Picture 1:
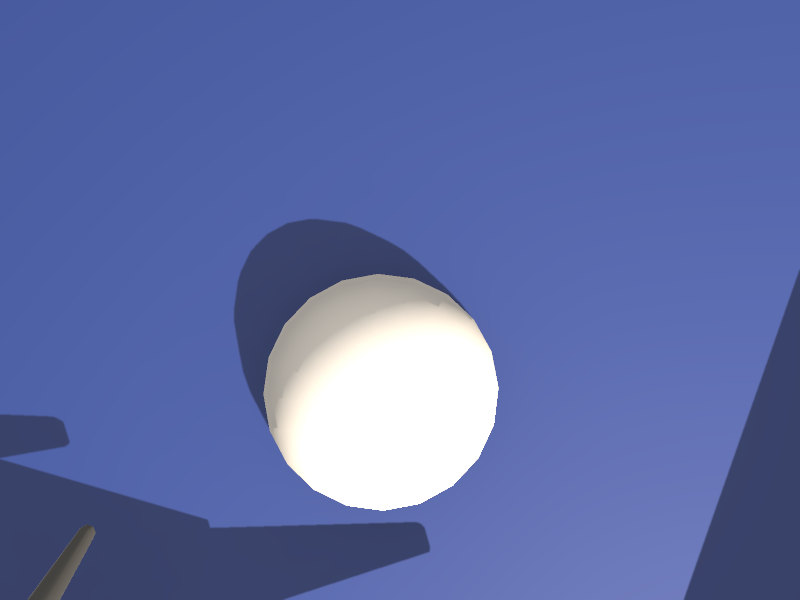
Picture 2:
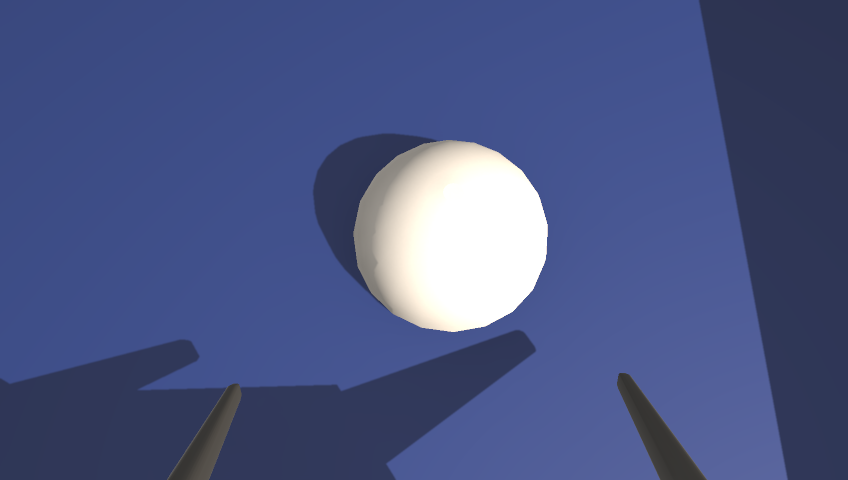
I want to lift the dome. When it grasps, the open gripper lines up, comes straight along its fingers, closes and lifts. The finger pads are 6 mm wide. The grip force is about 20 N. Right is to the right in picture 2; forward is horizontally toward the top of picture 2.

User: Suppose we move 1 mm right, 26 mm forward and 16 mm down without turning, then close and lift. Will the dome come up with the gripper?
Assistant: No

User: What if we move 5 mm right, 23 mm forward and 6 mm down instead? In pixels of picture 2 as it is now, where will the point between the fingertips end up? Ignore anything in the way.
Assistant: [446, 311]
